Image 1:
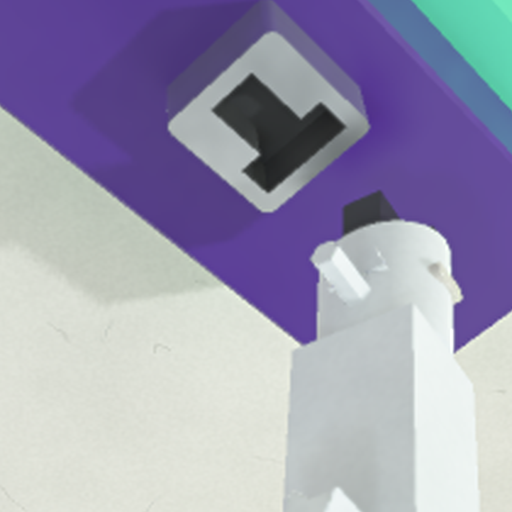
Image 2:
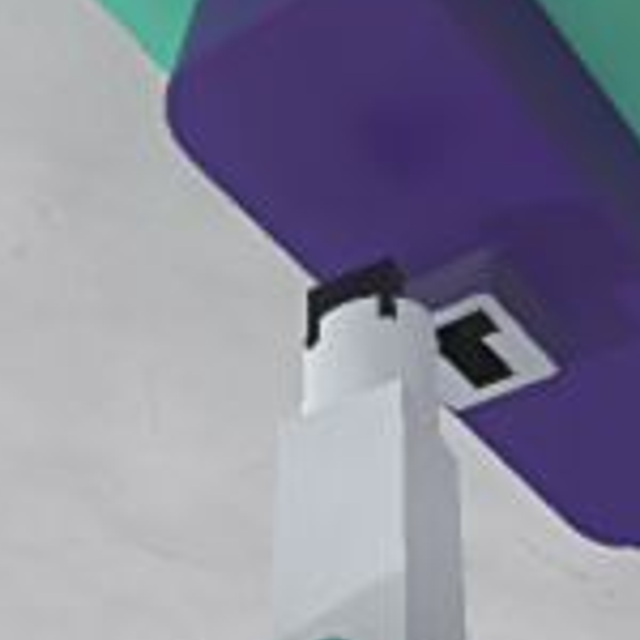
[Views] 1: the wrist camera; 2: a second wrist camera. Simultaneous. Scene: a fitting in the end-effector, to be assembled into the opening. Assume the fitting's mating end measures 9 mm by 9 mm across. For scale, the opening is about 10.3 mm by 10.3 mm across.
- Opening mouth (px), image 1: (269, 127)
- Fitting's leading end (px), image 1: (384, 227)
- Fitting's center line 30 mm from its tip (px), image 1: (383, 465)
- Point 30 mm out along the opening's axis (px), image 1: (302, 330)
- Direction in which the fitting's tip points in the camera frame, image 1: [0.01, -0.80, 0.59]
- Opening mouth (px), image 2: (469, 354)
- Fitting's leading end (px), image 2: (370, 302)
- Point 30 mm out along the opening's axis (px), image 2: (434, 595)
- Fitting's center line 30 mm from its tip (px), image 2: (370, 539)
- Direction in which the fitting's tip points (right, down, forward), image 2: [0.01, -0.80, 0.59]
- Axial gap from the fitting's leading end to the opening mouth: 3.5 mm
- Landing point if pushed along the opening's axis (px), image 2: (375, 276)
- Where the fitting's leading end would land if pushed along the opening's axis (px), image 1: (379, 207)
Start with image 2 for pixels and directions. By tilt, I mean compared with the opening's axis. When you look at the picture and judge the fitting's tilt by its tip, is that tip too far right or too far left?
The tip is too far left.
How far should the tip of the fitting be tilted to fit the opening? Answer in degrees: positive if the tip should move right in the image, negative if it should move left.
+8°
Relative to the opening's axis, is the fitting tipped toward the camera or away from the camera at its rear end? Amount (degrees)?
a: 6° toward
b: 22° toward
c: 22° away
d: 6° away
a
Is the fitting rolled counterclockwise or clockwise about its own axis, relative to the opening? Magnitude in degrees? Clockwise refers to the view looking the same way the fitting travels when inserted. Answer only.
Clockwise, 11°
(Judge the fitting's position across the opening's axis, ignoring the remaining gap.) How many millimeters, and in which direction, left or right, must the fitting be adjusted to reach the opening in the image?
10.8 mm, right
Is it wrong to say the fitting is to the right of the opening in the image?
Yes
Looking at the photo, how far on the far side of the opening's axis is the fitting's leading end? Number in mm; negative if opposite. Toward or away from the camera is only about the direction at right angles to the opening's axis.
-9.2
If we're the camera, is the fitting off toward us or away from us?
toward us
